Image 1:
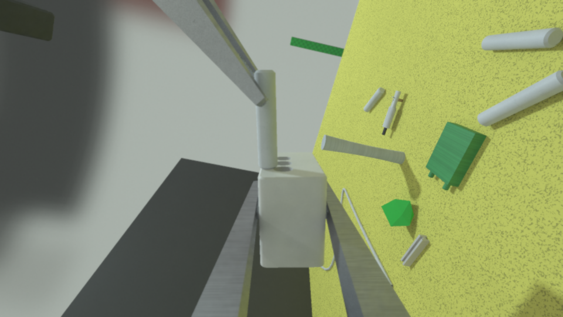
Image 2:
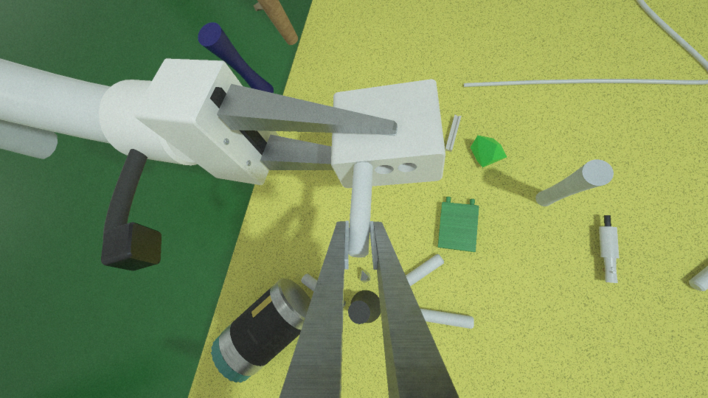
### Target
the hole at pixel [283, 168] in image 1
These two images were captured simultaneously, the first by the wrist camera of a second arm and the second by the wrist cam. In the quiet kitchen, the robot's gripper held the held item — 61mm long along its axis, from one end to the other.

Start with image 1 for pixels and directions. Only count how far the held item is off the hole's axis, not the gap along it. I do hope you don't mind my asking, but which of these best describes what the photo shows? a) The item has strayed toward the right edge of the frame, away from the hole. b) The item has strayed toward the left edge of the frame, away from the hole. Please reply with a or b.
b
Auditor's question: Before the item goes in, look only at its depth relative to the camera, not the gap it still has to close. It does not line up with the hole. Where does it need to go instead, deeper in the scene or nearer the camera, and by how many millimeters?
Nearer the camera, 3 mm
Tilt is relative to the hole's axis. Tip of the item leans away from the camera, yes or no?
Yes
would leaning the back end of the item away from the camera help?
yes
